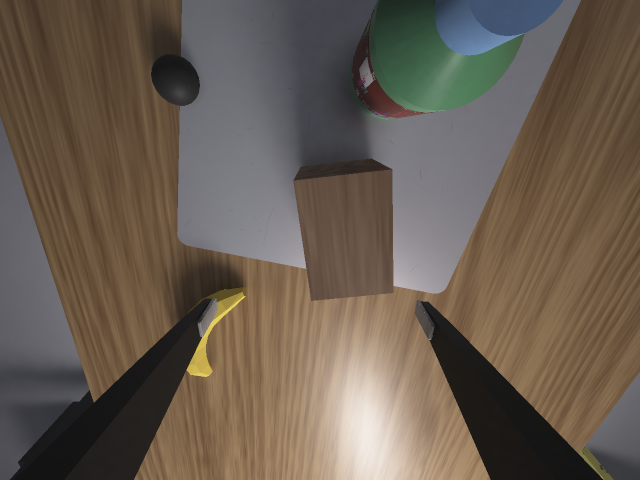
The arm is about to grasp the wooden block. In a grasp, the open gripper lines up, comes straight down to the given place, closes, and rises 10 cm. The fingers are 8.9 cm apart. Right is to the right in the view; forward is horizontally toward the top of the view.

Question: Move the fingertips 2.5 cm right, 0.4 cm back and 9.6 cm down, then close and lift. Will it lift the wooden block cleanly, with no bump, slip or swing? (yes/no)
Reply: yes

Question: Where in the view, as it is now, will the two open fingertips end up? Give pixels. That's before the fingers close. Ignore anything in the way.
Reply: (292, 234) and (405, 236)
